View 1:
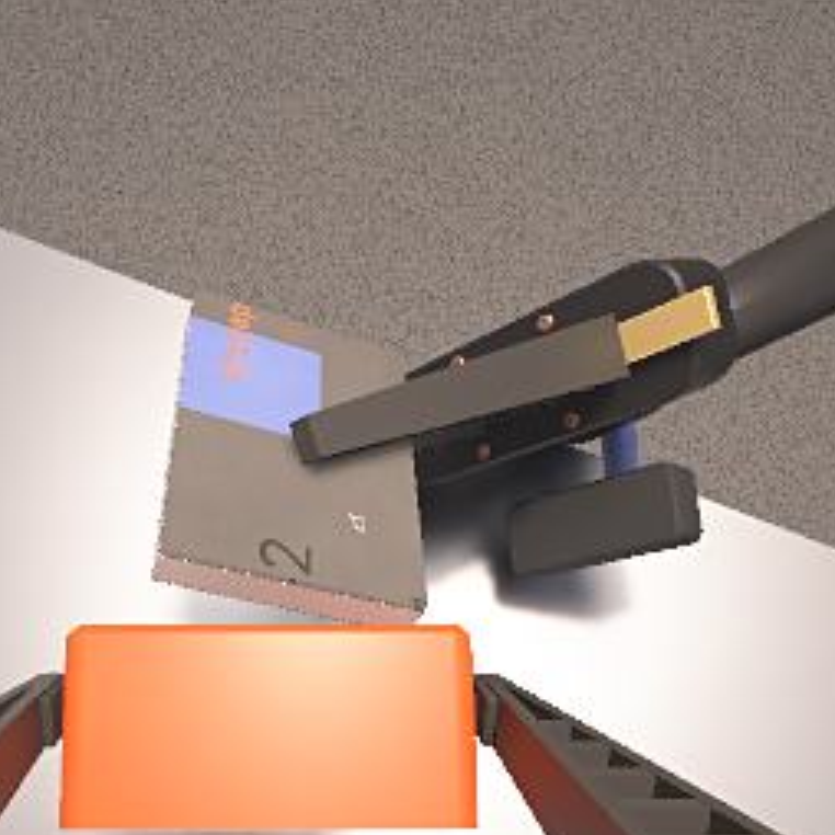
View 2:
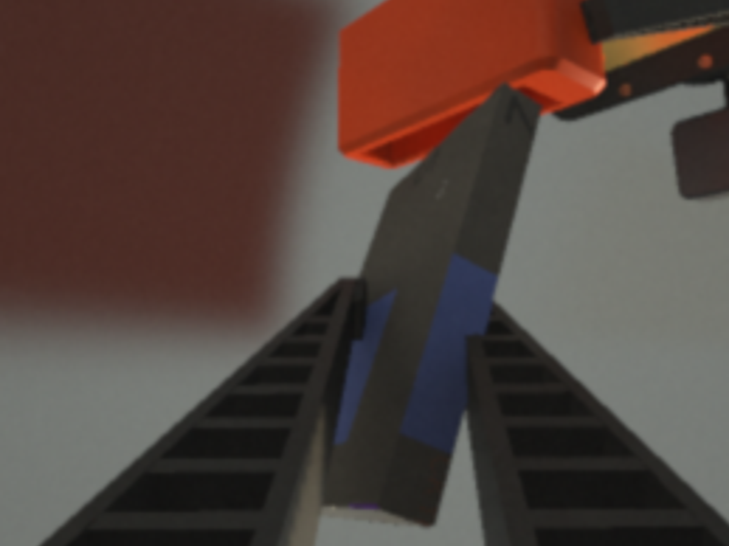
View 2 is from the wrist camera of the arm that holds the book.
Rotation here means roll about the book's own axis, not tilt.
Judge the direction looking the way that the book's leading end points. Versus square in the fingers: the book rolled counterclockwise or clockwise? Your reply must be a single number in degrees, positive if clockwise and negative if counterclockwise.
27.3
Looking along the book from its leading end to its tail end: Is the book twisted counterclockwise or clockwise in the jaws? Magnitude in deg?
counterclockwise, 27.3°
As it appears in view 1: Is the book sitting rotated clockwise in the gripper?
no
